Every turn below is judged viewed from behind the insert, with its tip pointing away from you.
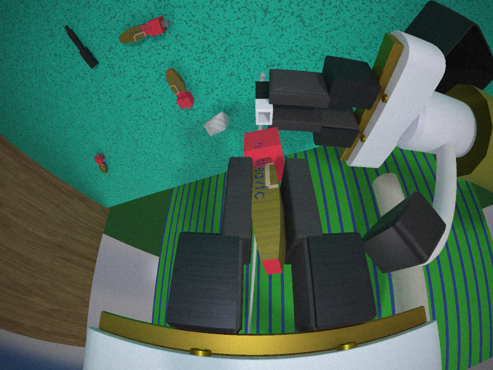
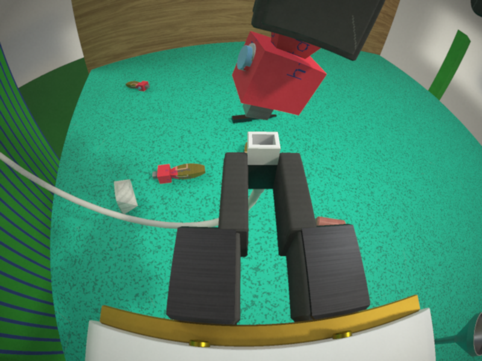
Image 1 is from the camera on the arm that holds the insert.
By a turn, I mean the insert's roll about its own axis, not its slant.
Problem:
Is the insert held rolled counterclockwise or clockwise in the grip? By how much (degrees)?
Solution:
15° counterclockwise
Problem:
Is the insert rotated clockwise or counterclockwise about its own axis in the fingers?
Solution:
counterclockwise
